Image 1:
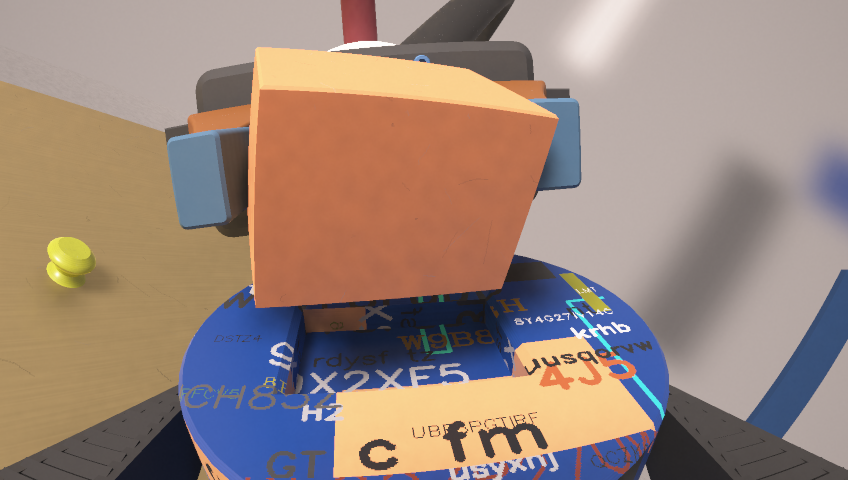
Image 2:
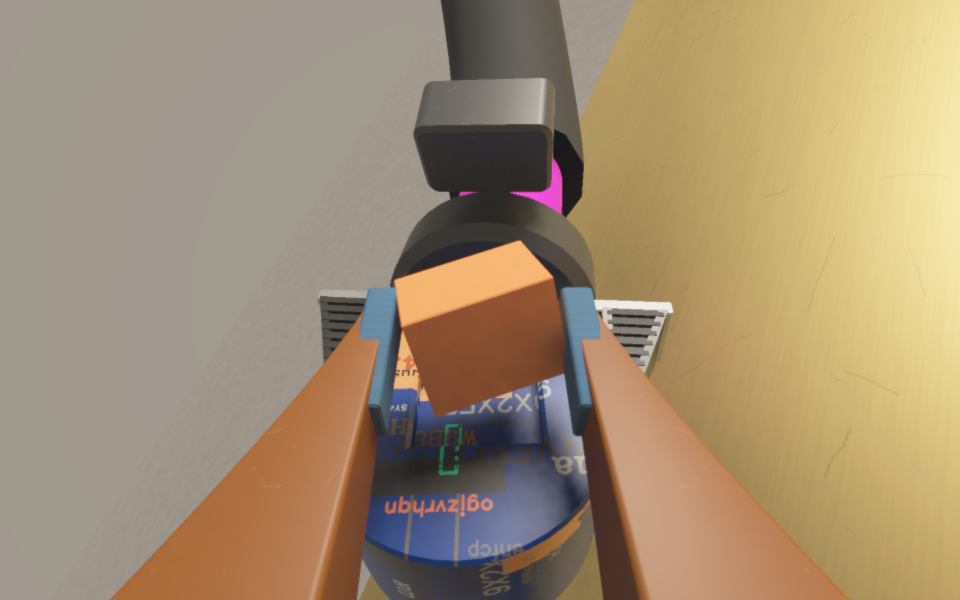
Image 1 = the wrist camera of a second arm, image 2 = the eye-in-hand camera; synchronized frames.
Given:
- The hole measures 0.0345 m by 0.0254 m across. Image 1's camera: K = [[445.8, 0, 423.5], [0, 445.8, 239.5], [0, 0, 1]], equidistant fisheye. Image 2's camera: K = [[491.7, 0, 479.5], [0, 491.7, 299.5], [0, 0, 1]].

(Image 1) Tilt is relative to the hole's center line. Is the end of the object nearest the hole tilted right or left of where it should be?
left
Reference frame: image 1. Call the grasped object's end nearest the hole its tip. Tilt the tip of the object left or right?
Right
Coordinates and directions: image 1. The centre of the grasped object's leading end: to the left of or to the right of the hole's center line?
Left
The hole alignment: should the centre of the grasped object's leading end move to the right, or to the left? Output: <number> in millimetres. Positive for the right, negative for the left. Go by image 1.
+4.9
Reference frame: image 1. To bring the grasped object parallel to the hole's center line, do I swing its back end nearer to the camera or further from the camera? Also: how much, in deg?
Further, 12°
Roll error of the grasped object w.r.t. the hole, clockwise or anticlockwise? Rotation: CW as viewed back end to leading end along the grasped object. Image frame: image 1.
Anticlockwise
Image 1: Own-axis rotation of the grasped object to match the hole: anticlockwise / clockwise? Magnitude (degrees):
Clockwise, 15°
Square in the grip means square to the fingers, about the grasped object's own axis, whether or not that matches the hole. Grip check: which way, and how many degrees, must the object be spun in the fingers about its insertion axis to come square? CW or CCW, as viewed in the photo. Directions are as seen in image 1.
CW 13°
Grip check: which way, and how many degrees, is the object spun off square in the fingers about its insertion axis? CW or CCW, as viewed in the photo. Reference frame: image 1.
CCW 13°
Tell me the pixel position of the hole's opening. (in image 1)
[400, 334]
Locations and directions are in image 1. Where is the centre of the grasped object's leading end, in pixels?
[364, 247]
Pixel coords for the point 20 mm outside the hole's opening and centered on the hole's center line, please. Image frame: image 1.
[397, 213]
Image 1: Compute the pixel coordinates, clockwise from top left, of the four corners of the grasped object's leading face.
[247, 209], [436, 207], [500, 290], [255, 310]
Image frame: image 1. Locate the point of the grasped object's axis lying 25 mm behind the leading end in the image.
[393, 77]
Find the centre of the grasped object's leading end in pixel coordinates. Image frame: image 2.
[491, 366]
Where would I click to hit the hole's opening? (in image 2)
[476, 401]
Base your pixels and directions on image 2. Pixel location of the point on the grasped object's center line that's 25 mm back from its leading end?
[467, 281]
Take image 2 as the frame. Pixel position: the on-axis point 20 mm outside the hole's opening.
[471, 352]
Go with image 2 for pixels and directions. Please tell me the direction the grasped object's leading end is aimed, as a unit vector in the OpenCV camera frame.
[0.24, 0.85, 0.47]
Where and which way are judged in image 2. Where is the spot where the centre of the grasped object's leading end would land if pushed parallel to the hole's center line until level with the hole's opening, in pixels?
[494, 402]
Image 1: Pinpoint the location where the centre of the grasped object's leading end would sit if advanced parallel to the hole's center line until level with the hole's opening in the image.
[370, 335]
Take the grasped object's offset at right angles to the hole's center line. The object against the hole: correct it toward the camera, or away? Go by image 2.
away
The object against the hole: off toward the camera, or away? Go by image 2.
toward the camera
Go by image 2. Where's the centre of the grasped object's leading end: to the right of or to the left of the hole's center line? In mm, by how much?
Right, 4.8 mm
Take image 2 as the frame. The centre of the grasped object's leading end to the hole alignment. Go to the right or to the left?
Left
